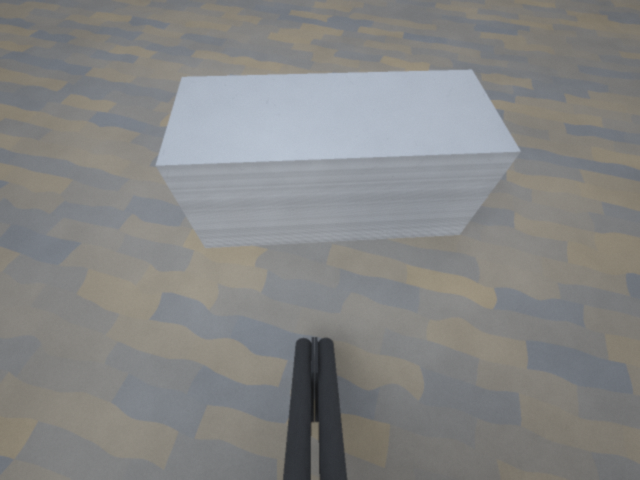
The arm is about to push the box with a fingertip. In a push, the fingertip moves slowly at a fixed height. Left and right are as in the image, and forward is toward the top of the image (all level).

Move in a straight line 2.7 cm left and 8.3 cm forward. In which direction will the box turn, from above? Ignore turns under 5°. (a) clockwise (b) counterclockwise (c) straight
a

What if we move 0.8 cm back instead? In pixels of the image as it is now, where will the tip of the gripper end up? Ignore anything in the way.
[314, 383]
